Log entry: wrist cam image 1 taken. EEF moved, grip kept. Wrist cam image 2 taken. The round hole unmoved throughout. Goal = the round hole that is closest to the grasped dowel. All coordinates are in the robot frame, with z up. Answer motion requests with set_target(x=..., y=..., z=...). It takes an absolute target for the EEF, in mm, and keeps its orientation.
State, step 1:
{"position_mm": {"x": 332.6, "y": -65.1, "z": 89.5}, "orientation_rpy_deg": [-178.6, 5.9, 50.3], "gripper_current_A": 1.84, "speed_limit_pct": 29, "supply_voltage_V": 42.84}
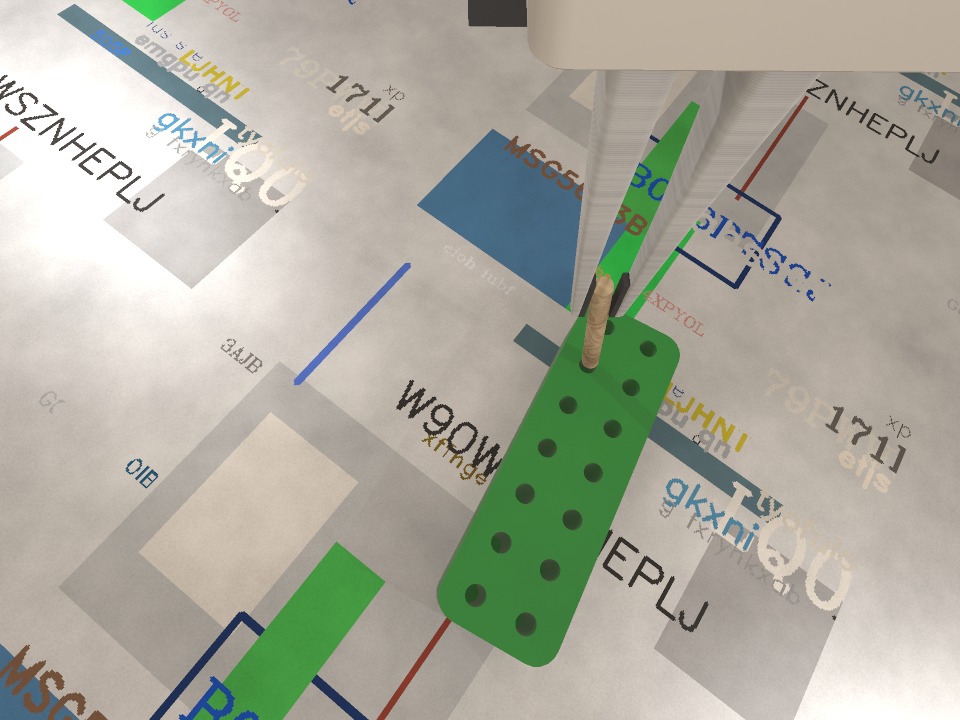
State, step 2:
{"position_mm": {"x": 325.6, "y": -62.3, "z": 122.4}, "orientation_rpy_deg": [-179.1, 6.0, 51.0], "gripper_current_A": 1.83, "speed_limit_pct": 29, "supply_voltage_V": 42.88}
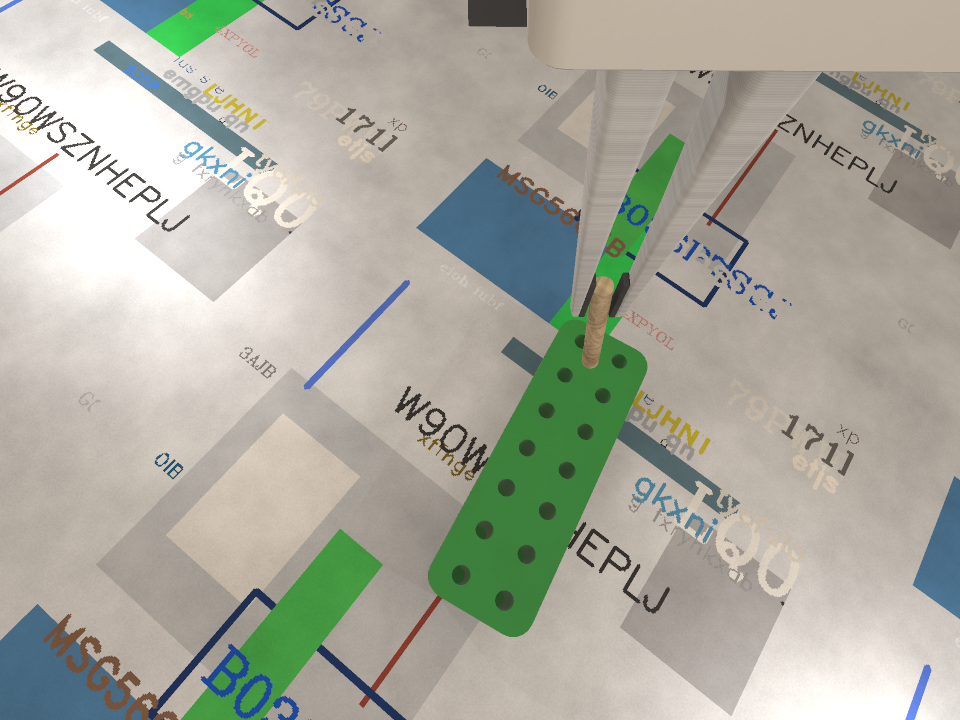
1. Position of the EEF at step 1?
{"x": 332.6, "y": -65.1, "z": 89.5}
